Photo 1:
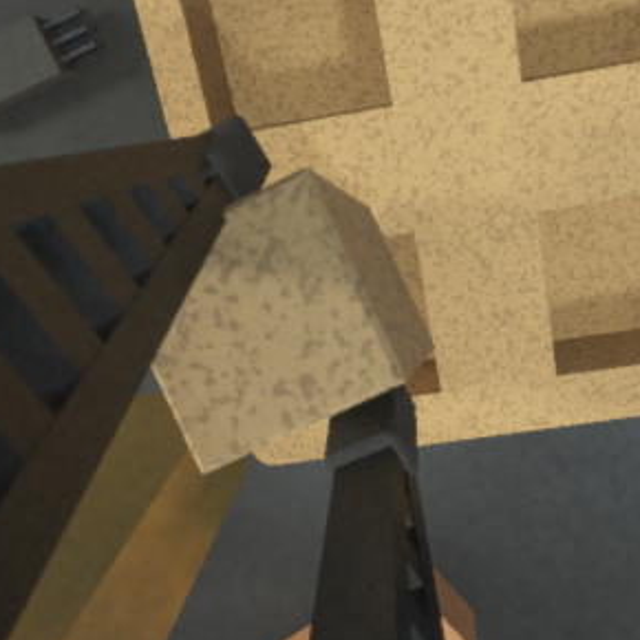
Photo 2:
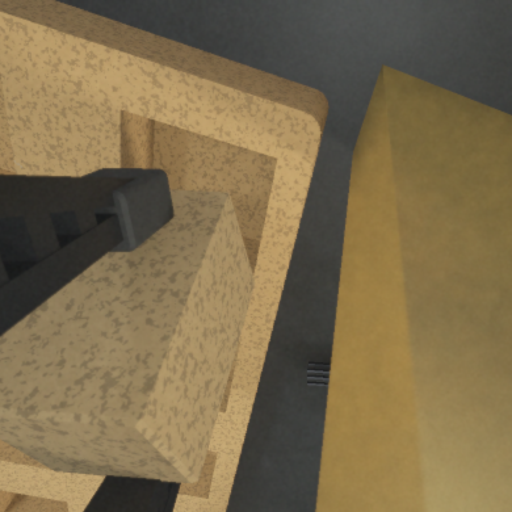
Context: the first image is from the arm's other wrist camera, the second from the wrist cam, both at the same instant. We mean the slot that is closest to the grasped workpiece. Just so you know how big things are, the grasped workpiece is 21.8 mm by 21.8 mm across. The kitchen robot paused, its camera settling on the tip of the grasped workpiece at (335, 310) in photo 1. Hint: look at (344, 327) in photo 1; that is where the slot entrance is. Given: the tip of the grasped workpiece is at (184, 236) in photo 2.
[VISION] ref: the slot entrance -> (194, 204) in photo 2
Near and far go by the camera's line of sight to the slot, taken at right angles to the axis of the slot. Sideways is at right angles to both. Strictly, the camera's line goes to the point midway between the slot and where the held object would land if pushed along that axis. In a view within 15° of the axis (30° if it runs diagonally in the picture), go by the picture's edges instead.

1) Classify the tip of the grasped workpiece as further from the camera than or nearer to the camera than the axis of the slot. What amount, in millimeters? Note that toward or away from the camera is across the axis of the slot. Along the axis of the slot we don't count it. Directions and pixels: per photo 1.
4 mm nearer
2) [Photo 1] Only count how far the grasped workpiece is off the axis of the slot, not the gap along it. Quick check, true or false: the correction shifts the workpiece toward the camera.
False
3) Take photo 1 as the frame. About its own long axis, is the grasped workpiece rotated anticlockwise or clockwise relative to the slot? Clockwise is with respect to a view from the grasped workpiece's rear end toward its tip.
anticlockwise
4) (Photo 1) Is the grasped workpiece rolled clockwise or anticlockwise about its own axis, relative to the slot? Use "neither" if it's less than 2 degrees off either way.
anticlockwise
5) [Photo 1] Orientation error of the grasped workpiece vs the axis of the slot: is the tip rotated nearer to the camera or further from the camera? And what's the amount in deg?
13 degrees further
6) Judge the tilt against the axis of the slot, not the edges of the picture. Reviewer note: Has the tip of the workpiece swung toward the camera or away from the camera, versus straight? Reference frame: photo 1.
The tip has swung 13° away from the camera.
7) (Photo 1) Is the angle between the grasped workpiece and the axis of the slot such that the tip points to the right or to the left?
right
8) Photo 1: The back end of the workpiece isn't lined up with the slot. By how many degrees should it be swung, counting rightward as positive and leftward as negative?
+9°
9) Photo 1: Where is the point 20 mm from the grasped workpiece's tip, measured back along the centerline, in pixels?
(301, 315)
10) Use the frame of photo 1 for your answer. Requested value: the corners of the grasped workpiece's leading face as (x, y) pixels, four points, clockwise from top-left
(242, 276), (368, 214), (429, 344), (302, 403)
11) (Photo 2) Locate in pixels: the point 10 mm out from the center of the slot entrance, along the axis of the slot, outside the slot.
(175, 230)
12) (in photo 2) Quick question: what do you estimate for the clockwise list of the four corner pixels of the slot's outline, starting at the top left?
(119, 109), (277, 158), (252, 279), (121, 244)
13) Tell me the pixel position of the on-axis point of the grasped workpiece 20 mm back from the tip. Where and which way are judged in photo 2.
(143, 329)
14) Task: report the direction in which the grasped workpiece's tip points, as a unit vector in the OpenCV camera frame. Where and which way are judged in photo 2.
[0.09, -0.80, 0.59]
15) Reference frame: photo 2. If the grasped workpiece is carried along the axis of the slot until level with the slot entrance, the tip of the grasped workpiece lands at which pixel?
(192, 224)
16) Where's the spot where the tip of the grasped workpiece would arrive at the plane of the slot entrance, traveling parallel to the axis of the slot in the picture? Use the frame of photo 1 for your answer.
(338, 300)
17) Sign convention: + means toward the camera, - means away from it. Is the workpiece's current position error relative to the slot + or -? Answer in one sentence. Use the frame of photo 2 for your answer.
The error is -.
